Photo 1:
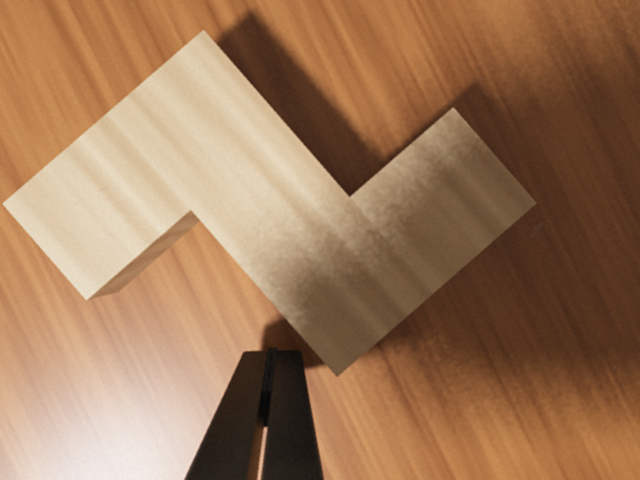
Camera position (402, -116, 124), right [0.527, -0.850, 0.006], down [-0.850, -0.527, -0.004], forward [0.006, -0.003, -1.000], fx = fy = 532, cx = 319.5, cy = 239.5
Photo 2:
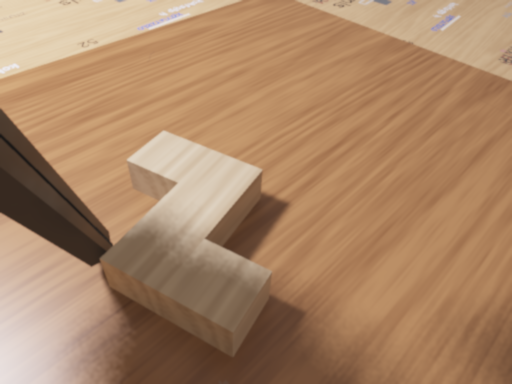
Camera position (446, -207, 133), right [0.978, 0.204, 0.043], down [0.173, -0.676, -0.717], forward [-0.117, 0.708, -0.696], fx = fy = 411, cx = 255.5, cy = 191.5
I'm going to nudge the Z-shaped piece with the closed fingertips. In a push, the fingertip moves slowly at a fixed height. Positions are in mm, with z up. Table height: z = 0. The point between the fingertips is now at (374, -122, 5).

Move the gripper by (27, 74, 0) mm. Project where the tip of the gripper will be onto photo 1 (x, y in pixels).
(59, 86)

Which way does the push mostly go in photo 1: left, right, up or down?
up

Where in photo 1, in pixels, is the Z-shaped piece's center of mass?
(273, 206)

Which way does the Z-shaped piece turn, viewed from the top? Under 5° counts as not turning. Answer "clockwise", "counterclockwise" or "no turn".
clockwise
